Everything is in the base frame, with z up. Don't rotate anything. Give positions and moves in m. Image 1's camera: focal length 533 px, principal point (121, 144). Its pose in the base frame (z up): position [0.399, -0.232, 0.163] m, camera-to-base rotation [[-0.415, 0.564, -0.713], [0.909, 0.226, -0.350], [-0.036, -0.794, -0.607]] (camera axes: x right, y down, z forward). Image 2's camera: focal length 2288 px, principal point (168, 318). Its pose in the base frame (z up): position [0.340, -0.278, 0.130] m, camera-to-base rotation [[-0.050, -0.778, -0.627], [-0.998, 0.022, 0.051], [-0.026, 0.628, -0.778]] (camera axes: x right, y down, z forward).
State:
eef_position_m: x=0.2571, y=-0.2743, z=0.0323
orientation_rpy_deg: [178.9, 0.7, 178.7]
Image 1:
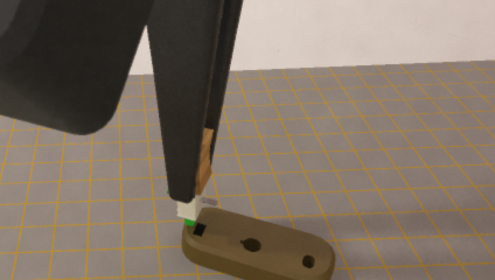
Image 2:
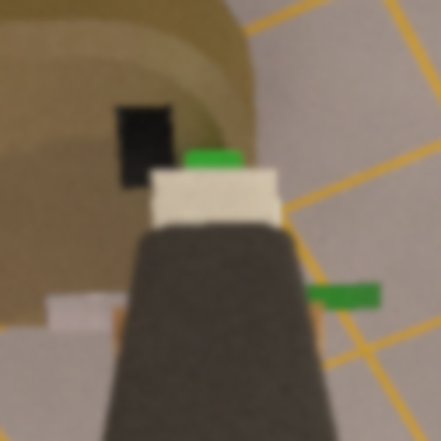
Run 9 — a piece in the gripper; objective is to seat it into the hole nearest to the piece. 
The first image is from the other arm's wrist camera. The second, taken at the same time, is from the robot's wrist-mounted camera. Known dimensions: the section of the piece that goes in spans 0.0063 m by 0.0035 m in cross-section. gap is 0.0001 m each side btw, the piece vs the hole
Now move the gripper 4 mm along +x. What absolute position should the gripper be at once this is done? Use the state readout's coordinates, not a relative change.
x=0.2611, y=-0.2743, z=0.0323
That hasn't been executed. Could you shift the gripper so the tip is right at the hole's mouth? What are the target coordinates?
x=0.2597, y=-0.2700, z=0.0318
